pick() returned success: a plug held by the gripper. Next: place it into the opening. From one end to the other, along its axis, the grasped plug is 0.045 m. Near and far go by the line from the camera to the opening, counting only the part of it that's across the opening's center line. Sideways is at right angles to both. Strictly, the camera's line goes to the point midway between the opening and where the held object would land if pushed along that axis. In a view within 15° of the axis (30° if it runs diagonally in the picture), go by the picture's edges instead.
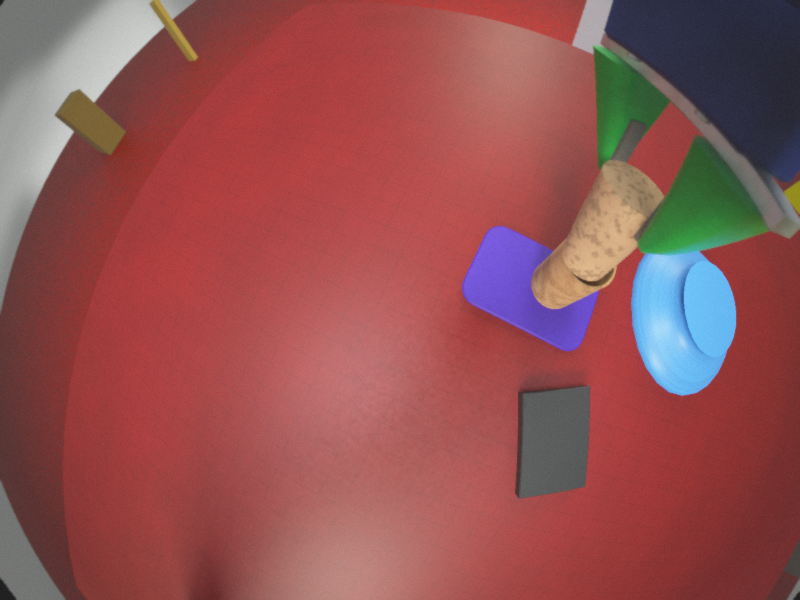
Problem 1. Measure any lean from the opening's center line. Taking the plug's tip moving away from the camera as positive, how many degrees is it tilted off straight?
-11.5°
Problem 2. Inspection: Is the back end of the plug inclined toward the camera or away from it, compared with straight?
The back end is inclined 11.5° away from the camera.
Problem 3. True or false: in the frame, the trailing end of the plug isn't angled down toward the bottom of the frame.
True
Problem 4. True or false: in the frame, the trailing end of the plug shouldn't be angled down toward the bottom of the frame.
False
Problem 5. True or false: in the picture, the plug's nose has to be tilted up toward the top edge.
True
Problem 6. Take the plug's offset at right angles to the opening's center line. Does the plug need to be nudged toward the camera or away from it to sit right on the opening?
Away from it
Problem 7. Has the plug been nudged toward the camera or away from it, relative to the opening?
Toward it
